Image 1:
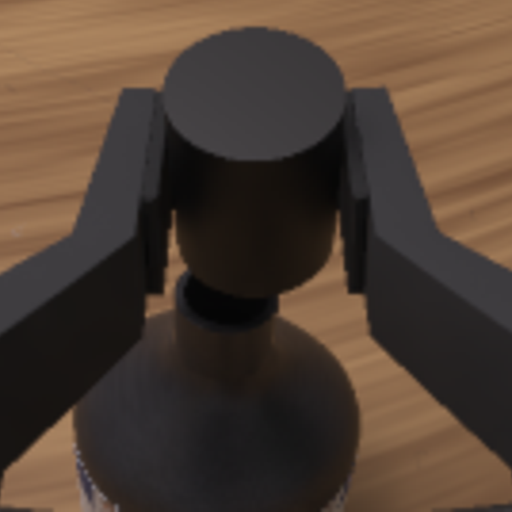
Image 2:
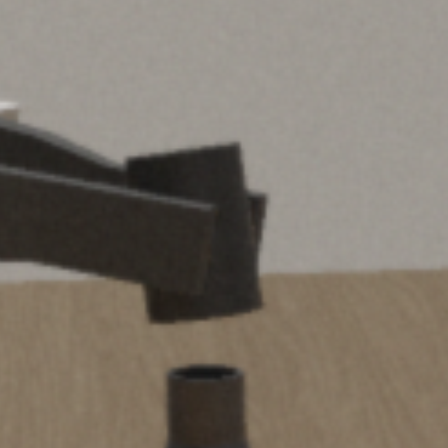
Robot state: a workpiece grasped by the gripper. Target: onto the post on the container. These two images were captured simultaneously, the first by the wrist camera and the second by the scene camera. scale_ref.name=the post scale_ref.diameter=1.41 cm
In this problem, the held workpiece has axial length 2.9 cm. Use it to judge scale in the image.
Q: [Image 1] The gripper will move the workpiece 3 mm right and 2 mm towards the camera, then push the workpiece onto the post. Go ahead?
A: No. That move goes the wrong way. Swing the workpiece's tail end 3° right and 8° away from the camera, pivoting on its bottom. Shift the workpiece 3 mm left and 2 mm towards the camera. Then slide it straight on.
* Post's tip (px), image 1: [226, 292]
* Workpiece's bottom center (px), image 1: [255, 234]
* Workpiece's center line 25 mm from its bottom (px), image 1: [254, 114]
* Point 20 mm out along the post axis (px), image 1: [234, 195]
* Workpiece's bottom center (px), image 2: [205, 315]
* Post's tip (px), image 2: [204, 372]
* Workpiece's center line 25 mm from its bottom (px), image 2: [185, 174]
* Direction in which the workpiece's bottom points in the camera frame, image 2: [0.14, 0.99, -0.01]
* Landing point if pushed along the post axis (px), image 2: [207, 376]
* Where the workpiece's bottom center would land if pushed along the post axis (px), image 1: [250, 284]

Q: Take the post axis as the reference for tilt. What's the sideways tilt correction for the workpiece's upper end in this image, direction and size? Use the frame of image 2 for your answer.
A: Right, 6°

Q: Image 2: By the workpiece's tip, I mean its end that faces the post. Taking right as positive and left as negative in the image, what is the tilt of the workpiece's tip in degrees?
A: 6°

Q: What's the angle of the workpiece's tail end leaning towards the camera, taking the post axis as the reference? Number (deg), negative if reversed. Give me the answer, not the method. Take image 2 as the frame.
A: -6

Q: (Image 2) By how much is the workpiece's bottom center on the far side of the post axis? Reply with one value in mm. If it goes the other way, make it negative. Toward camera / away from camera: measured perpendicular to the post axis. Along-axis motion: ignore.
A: -3

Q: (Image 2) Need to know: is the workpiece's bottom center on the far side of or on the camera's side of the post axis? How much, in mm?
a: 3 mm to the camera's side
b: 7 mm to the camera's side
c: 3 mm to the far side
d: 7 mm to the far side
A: a
